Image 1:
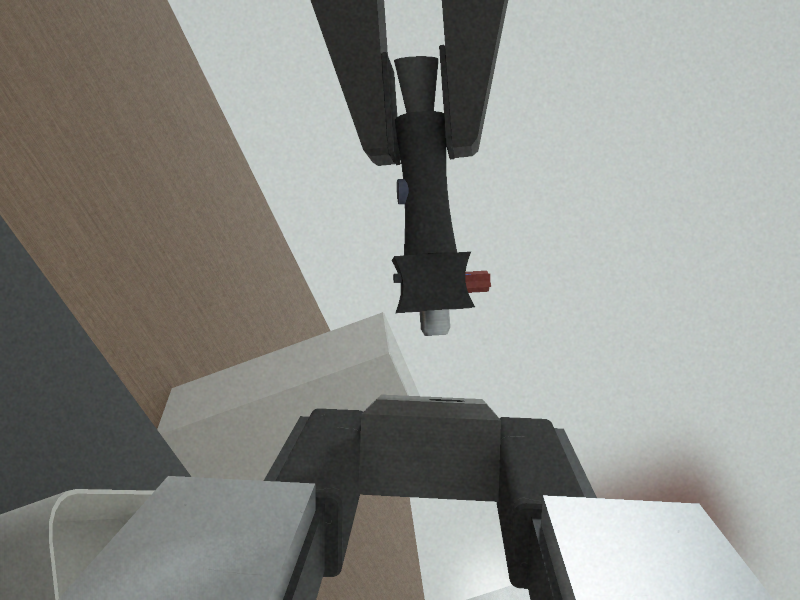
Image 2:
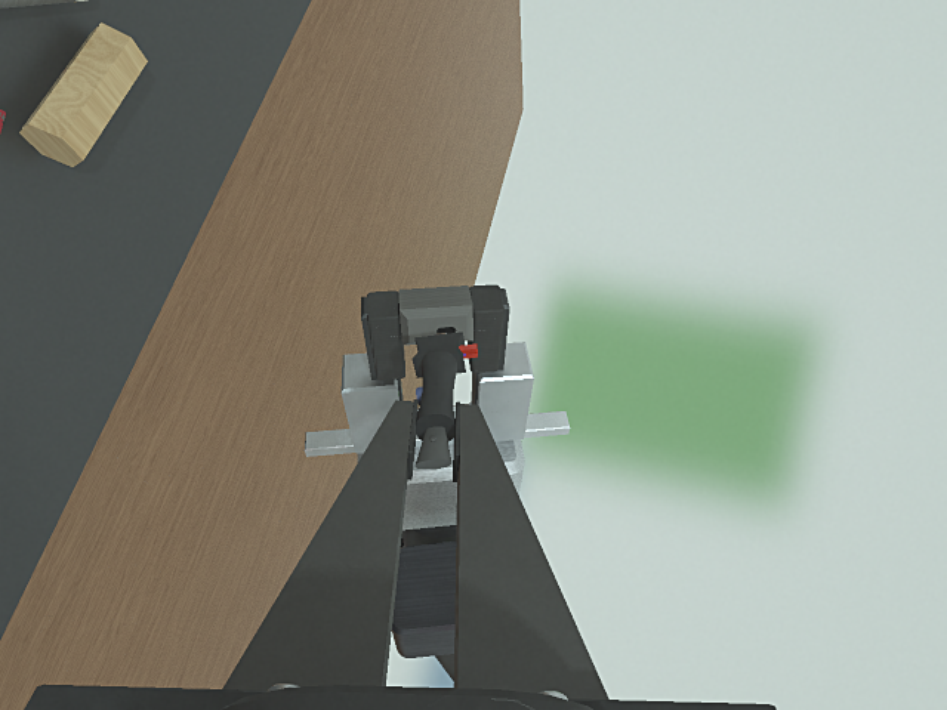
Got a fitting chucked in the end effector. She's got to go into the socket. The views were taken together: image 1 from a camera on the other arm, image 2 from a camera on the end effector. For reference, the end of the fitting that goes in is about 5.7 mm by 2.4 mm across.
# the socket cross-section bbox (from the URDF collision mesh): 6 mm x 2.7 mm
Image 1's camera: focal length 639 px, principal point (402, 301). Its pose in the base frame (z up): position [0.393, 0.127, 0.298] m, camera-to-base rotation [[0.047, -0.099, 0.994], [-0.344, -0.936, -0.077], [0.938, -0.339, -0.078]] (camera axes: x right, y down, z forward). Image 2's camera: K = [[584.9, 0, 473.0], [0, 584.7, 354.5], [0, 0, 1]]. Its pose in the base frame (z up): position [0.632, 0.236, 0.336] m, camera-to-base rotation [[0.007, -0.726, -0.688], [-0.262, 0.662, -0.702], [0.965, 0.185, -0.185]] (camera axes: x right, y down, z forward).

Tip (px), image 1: (436, 335)
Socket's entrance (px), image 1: (446, 400)
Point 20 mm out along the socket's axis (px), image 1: (450, 289)
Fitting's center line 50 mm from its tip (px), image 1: (417, 76)
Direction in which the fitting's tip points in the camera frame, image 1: [0.07, 1.00, -0.04]
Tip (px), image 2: (441, 335)
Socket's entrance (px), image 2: (446, 331)
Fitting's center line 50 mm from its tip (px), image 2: (433, 454)
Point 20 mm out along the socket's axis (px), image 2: (451, 366)
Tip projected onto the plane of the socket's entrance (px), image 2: (438, 316)
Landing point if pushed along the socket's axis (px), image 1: (433, 396)
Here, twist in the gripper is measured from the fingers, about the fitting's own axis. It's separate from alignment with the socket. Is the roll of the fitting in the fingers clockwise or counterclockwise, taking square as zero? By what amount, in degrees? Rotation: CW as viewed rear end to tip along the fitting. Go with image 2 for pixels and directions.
Counterclockwise, 13°
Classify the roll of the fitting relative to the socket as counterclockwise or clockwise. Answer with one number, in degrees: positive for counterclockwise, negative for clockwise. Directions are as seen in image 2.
+8
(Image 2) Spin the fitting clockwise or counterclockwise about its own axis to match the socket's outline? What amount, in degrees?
Clockwise, 8°
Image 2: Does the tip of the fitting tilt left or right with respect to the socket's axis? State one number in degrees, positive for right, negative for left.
+6
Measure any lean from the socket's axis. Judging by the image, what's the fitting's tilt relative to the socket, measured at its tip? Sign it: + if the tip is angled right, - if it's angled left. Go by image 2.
6°
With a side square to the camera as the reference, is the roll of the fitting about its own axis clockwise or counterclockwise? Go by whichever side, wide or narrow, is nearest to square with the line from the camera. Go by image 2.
Counterclockwise
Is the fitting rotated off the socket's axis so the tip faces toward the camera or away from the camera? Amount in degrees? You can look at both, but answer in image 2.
Toward, 1°
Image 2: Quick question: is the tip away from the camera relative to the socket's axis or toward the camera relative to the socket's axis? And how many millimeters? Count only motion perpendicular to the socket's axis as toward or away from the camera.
Toward, 6 mm
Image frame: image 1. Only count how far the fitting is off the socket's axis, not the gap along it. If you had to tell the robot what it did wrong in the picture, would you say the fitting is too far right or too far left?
I'd say it's too far left.
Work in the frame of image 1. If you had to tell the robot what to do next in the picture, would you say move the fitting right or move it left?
I'd say move it right.
